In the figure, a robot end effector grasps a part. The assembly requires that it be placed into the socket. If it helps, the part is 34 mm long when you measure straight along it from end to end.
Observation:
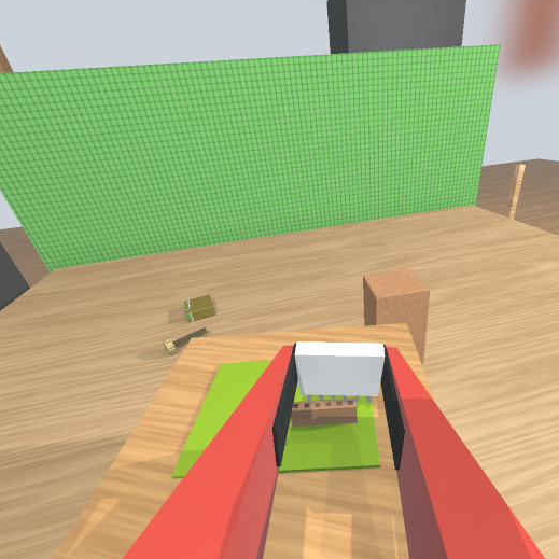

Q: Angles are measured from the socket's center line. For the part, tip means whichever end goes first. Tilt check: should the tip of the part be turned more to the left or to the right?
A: right

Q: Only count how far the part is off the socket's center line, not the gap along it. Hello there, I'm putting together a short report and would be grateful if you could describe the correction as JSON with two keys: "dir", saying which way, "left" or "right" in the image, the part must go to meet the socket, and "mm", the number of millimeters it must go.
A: {"dir": "left", "mm": 7}

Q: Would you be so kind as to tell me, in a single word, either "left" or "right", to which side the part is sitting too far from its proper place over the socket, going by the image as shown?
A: right

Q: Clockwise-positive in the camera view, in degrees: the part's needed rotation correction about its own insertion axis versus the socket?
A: -2.4°

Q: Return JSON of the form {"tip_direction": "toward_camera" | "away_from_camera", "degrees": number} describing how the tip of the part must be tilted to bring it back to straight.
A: {"tip_direction": "toward_camera", "degrees": 11.2}

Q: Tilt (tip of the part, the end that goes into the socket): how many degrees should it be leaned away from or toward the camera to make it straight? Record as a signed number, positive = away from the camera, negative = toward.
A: -11.2°

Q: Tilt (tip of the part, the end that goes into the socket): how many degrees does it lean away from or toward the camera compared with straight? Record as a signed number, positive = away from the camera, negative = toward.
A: 11.2°

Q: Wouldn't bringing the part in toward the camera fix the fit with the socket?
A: No
